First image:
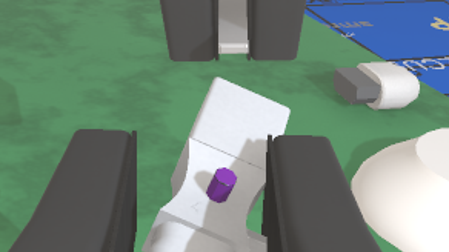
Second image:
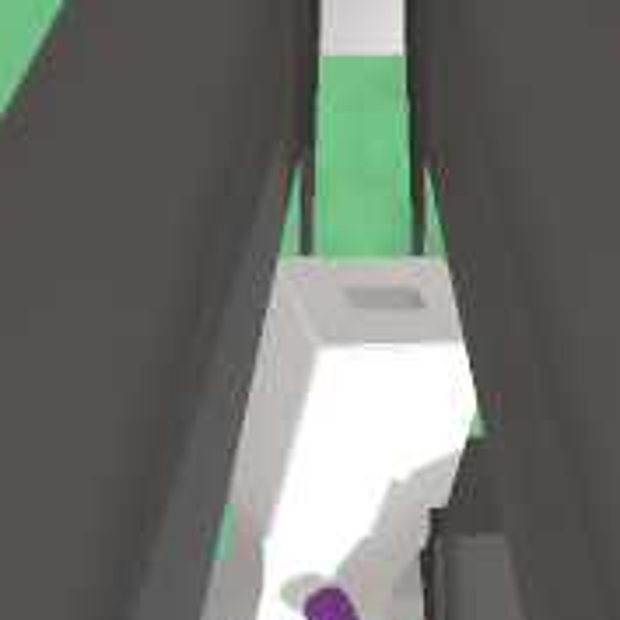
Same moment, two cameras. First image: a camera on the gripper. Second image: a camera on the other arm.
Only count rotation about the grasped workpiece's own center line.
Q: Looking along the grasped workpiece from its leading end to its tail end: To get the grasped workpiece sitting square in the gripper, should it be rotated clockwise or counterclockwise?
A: Clockwise
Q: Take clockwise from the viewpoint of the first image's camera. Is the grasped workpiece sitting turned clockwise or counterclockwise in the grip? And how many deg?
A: Clockwise, 18 degrees
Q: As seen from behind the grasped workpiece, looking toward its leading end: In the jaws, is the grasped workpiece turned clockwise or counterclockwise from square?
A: Clockwise
